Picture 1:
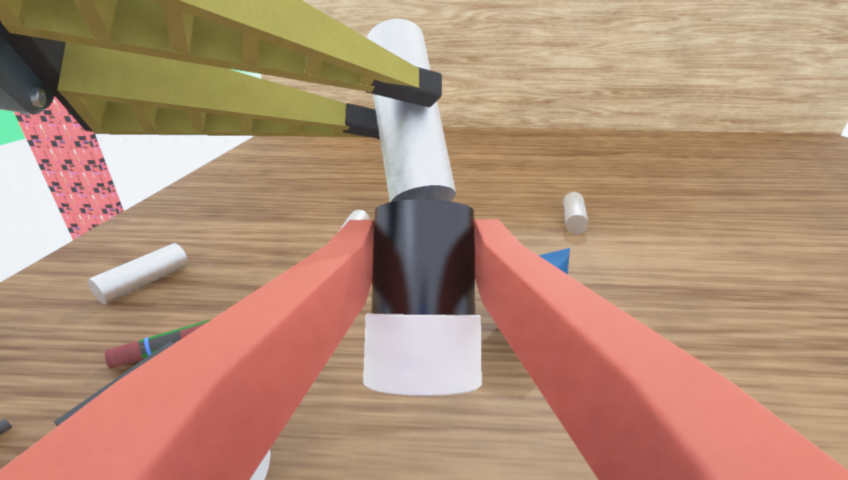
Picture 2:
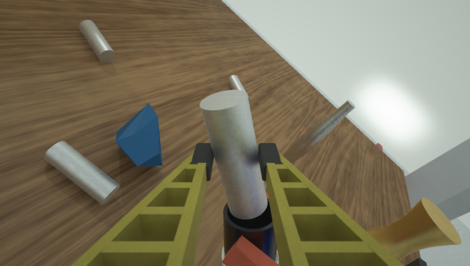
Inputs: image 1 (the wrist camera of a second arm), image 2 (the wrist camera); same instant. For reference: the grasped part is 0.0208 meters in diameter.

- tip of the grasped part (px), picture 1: [423, 200]
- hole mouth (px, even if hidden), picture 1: [424, 212]
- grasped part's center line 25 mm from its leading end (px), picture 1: [410, 131]
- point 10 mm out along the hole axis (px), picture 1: [424, 181]
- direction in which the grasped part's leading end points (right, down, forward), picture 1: [0.17, 0.94, -0.29]
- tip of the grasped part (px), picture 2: [248, 204]
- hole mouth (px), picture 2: [251, 211]
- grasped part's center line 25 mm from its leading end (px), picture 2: [239, 167]
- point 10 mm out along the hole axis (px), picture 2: [251, 195]
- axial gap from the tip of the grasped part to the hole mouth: 0.004 m
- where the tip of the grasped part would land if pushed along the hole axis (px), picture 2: [247, 210]
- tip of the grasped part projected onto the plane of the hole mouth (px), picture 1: [423, 213]
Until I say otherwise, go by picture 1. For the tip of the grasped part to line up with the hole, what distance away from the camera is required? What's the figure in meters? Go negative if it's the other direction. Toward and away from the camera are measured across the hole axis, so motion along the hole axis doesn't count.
-0.002
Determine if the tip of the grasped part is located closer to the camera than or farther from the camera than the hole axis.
farther
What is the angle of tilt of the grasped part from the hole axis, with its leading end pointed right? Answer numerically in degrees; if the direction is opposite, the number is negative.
10
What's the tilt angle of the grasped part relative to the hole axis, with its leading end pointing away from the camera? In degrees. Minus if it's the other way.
-8
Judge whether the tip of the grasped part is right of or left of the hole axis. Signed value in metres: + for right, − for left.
0.000
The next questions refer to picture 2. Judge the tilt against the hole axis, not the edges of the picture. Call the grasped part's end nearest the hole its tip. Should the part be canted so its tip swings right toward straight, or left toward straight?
Left
